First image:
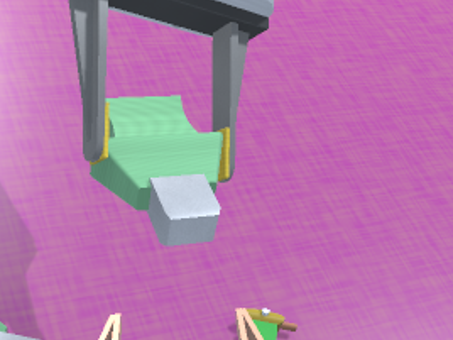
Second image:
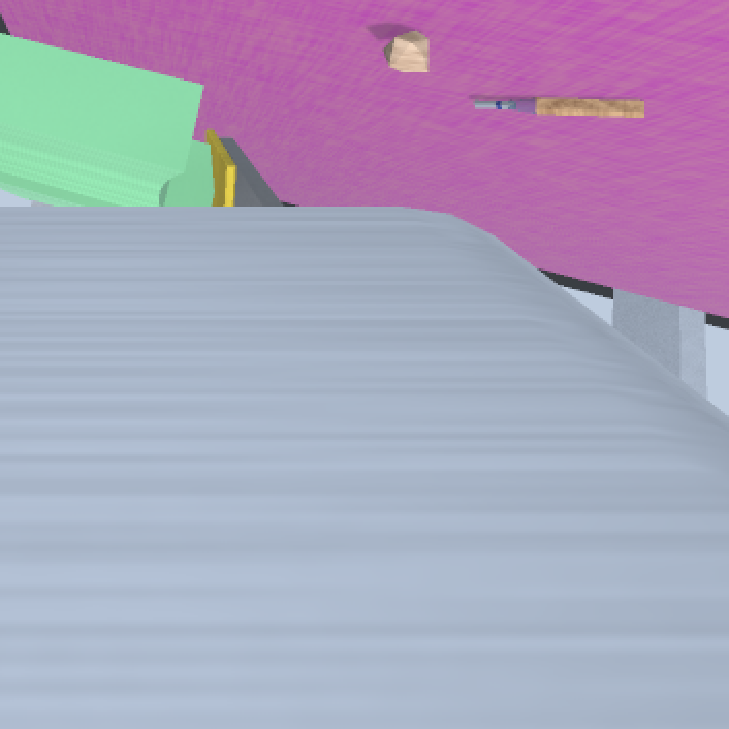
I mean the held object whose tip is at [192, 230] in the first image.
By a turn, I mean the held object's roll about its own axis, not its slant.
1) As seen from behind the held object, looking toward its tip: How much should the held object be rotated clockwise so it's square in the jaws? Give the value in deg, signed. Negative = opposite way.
-15.9
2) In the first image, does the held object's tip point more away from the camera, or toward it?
toward
